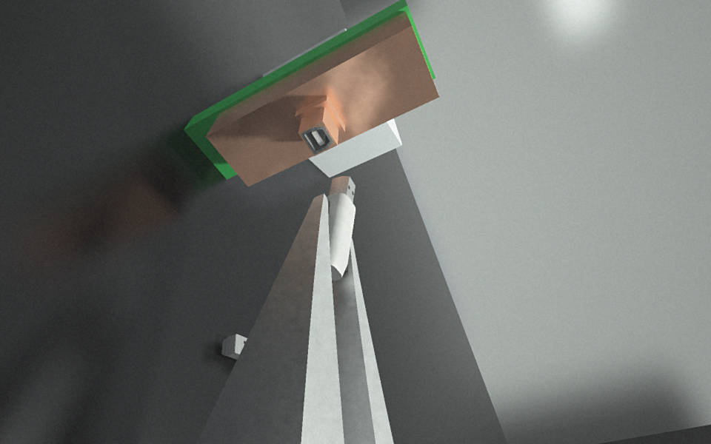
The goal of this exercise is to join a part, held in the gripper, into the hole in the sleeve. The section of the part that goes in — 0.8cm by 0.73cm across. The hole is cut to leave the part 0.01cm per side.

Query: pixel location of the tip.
(344, 182)

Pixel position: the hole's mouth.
(318, 139)

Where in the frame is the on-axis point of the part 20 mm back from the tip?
(338, 218)

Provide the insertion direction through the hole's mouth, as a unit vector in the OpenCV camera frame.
[0.00, -0.64, 0.77]

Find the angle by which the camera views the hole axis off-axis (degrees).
28.6 degrees

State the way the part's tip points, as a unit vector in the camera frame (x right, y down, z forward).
[0.11, -0.76, 0.65]

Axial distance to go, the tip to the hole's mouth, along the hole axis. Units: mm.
3.6 mm

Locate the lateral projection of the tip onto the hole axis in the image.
(317, 143)

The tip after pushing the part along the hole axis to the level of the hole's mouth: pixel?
(344, 177)

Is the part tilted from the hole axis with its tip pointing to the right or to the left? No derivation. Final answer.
right

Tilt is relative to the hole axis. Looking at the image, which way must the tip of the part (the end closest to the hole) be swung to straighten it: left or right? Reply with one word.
left

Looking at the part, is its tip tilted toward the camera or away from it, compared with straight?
toward

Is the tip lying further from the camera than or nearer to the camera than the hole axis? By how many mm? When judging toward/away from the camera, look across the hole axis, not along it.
further, 16.8 mm

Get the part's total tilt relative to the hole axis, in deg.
11.3 degrees
